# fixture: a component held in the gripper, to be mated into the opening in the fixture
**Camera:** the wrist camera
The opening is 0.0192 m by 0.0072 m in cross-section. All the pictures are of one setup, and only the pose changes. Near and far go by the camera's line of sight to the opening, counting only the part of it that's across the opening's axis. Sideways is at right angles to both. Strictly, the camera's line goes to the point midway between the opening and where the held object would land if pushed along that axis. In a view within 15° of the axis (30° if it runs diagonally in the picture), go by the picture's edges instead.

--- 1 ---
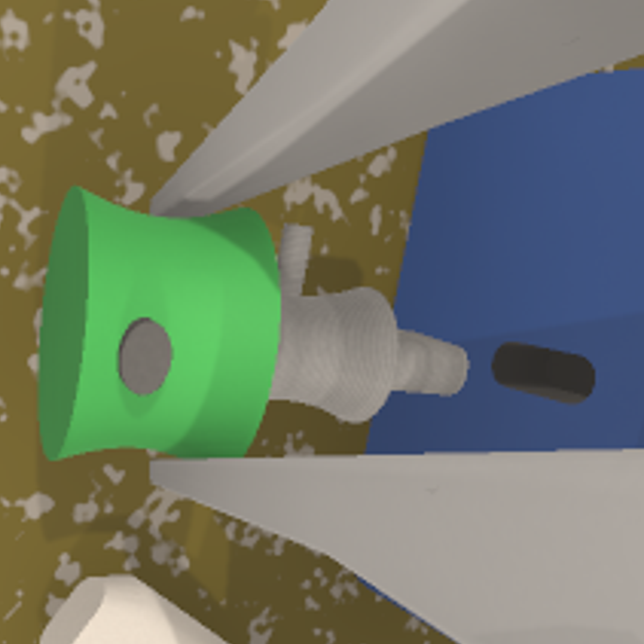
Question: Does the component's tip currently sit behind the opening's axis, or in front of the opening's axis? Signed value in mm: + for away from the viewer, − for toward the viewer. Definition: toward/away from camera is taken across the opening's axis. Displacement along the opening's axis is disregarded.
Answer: 2.3
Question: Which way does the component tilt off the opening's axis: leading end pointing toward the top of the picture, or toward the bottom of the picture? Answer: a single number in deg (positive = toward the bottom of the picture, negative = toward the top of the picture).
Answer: 2
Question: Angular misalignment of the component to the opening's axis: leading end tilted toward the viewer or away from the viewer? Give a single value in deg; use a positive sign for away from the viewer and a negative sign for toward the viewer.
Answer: -13
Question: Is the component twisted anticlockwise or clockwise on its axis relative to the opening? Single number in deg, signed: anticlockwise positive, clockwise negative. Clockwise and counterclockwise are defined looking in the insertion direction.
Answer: -1

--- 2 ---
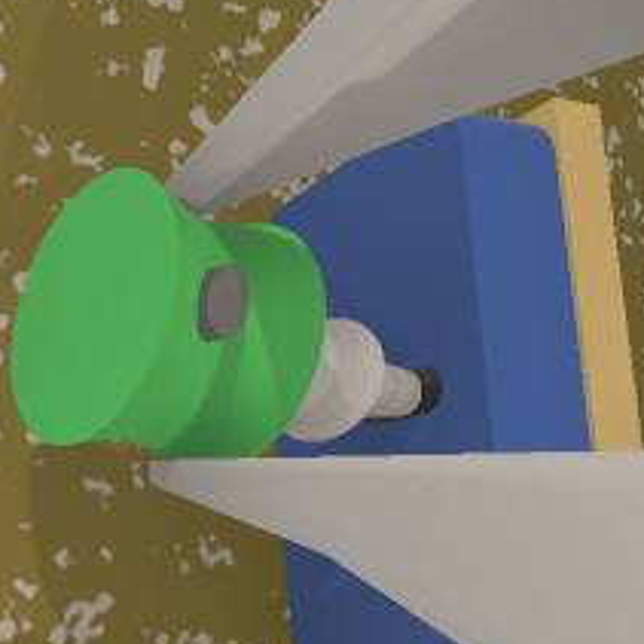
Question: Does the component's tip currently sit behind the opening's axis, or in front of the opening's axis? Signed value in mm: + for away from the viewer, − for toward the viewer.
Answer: 1.9
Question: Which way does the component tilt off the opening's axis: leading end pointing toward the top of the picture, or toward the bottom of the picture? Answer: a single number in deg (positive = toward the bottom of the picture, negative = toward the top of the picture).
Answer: 11
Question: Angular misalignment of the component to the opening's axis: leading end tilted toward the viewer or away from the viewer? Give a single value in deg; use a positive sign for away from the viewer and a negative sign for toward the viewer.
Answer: 8
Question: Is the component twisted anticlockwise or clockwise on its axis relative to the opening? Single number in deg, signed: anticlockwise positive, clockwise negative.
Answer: -8

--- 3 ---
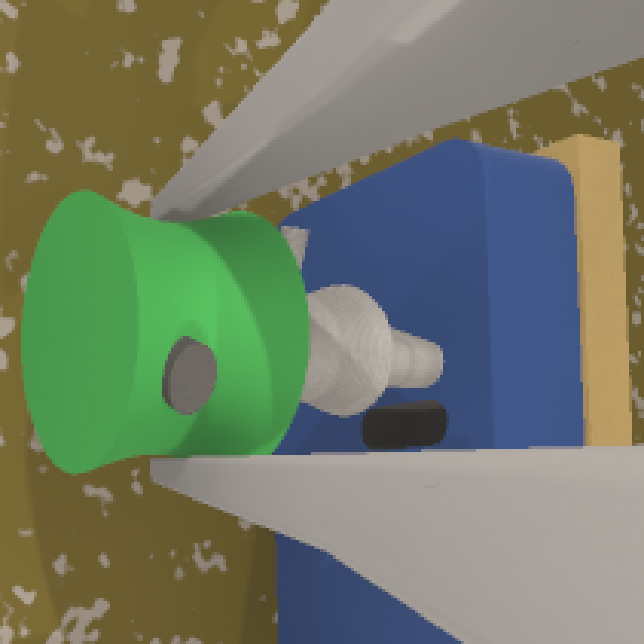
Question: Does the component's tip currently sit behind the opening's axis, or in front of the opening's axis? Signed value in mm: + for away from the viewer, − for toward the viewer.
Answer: -3.5
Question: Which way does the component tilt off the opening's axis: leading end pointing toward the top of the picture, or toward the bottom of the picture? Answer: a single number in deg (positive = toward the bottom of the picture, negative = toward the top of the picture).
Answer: 0
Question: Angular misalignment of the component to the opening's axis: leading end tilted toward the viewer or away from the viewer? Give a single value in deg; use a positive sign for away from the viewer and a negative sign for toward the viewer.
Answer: -2
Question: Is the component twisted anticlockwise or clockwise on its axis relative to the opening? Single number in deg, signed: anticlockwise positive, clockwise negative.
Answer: -24

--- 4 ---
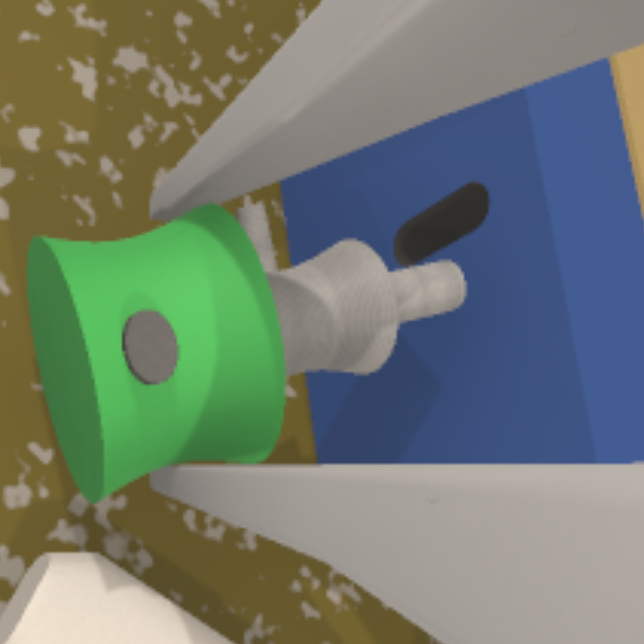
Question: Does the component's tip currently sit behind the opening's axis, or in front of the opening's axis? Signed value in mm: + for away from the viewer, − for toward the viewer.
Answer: -5.1
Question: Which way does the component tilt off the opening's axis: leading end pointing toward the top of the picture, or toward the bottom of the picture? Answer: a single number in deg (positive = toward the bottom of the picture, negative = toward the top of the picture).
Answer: -17
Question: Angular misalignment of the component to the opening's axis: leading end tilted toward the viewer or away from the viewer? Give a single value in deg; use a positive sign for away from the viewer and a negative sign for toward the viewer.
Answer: -10
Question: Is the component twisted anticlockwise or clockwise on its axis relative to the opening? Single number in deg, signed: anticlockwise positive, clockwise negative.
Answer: -12

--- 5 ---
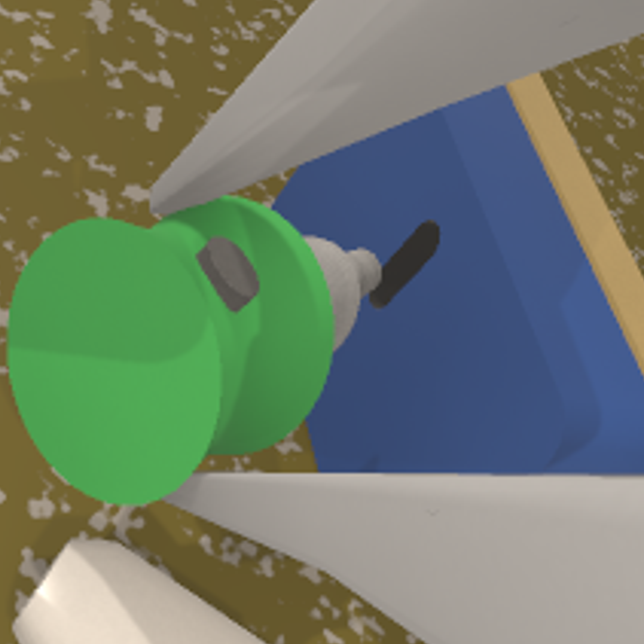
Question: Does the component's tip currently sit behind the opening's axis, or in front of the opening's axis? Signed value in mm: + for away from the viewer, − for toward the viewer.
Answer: -3.2
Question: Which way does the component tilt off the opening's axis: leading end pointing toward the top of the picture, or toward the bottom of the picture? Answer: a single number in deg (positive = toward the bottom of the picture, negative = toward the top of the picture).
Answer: -15
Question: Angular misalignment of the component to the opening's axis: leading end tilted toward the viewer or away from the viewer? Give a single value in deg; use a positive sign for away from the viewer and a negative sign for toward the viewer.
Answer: 27
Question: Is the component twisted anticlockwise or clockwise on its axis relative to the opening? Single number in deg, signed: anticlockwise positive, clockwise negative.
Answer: -5

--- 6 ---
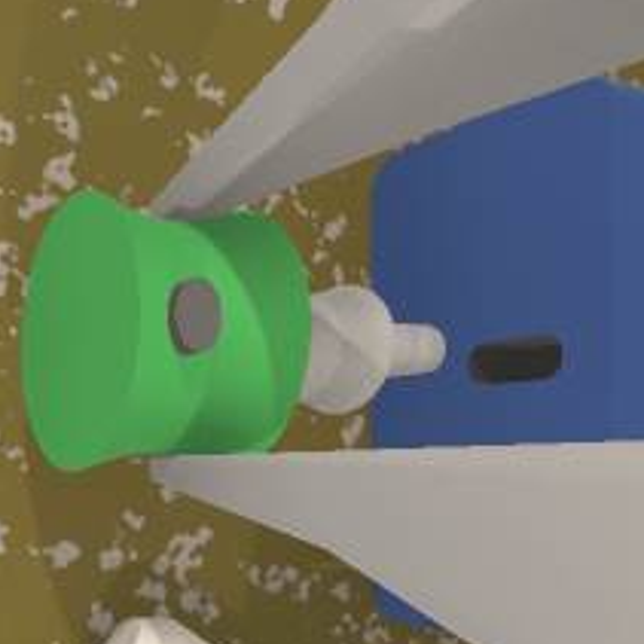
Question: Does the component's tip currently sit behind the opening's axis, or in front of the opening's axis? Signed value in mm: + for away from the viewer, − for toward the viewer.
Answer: 0.0
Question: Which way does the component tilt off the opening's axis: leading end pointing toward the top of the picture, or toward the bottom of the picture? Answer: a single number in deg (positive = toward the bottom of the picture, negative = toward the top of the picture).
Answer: 0
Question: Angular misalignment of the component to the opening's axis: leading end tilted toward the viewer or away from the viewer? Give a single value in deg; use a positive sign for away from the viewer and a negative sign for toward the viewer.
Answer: 0
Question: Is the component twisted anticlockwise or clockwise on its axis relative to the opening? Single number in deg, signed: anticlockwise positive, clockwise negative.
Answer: 0

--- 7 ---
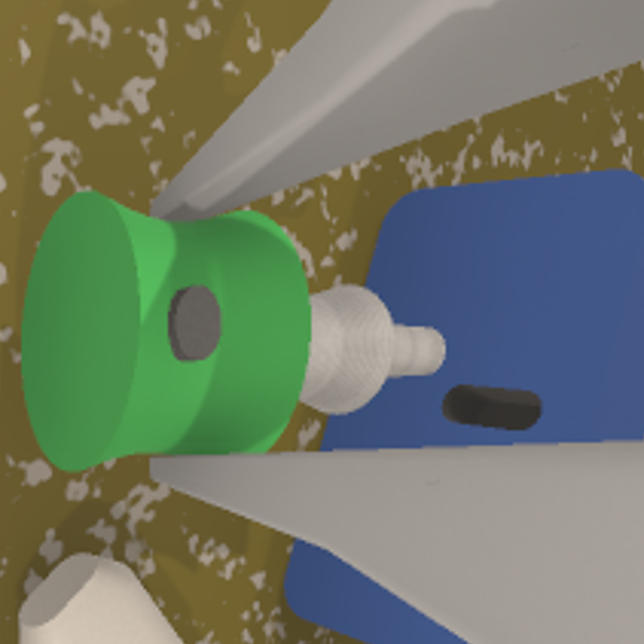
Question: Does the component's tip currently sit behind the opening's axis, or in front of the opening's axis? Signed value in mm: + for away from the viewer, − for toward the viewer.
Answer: -2.9
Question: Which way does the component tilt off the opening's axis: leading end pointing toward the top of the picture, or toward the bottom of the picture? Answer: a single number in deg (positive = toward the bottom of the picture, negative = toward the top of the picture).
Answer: -17
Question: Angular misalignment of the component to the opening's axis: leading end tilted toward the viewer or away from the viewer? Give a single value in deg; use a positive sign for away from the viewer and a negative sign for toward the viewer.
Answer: -7
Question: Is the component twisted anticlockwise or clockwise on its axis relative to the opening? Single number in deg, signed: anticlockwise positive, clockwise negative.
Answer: 5

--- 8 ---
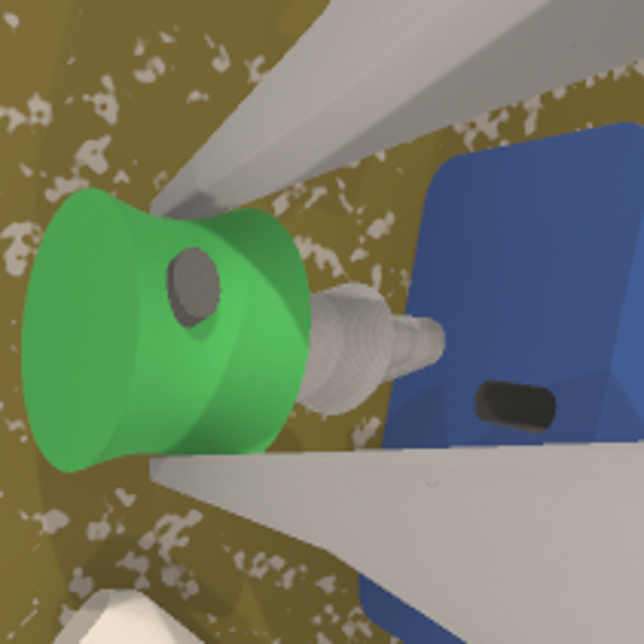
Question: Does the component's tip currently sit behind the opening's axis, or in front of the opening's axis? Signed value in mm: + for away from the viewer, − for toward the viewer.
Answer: -0.5
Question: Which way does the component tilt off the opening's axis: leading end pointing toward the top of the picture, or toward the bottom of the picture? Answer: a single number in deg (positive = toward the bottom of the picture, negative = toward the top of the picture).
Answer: -3
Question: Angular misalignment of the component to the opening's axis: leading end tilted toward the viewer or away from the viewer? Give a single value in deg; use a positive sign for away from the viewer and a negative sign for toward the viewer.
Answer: 8
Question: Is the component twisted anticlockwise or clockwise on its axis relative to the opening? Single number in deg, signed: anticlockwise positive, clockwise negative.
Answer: 22
